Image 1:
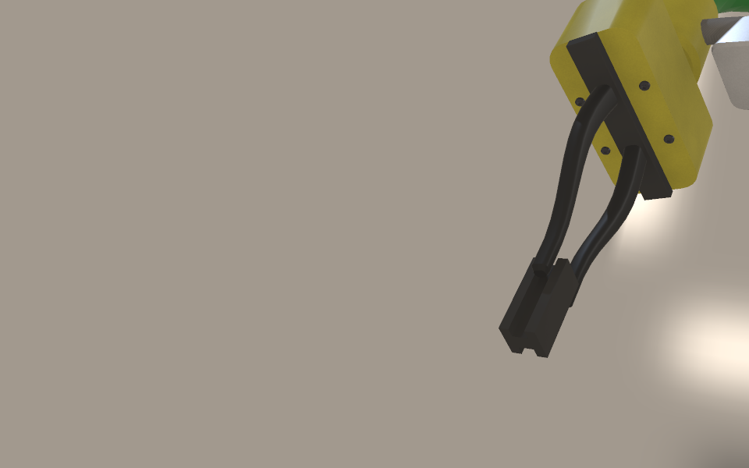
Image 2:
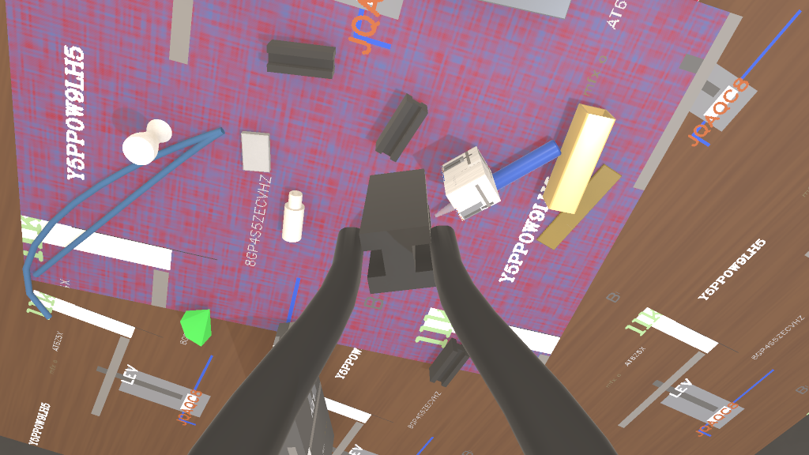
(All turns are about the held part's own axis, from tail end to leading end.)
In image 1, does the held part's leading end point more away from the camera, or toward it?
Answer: toward
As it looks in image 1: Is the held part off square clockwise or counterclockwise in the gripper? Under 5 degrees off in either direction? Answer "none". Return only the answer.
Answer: clockwise
